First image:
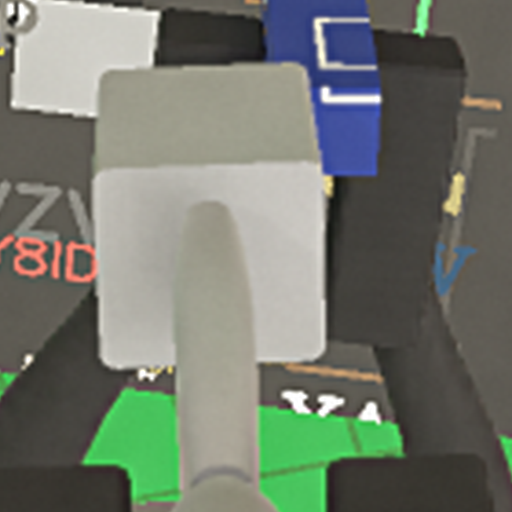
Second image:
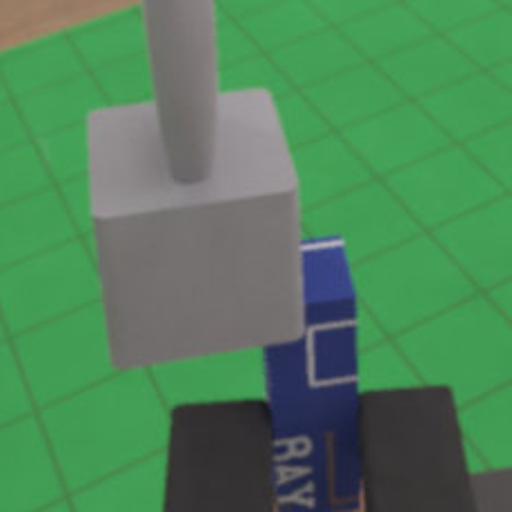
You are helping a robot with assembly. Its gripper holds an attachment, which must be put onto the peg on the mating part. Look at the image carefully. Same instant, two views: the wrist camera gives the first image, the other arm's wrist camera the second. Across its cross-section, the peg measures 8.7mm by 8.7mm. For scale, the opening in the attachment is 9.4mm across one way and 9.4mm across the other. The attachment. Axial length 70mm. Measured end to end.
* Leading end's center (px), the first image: (205, 157)
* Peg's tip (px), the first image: (327, 131)
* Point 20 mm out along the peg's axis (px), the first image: (345, 284)
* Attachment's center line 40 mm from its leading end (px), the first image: (220, 475)
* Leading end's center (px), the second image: (200, 293)
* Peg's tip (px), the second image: (304, 270)
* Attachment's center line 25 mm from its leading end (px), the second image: (180, 61)
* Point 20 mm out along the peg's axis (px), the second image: (296, 102)
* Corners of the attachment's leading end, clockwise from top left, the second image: (103, 250), (275, 224), (307, 341), (110, 374)
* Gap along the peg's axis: 0.0009 m
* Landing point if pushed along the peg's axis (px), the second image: (200, 300)
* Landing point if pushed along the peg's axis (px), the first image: (205, 151)
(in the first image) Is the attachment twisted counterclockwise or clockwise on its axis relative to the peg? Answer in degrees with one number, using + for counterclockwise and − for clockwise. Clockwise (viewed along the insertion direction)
2
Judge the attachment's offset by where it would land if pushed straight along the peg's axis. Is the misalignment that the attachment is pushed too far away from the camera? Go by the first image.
Yes
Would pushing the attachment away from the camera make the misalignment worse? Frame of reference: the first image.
Yes
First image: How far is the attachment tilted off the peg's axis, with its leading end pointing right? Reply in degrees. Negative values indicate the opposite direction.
-1
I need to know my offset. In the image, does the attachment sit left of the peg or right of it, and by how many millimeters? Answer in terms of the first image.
Left of it, 10.4 mm
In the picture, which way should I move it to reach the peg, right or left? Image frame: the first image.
right
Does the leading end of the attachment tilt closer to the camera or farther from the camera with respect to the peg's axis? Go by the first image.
Farther
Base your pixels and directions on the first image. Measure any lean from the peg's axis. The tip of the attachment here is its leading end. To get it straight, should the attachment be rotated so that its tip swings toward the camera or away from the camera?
Toward the camera
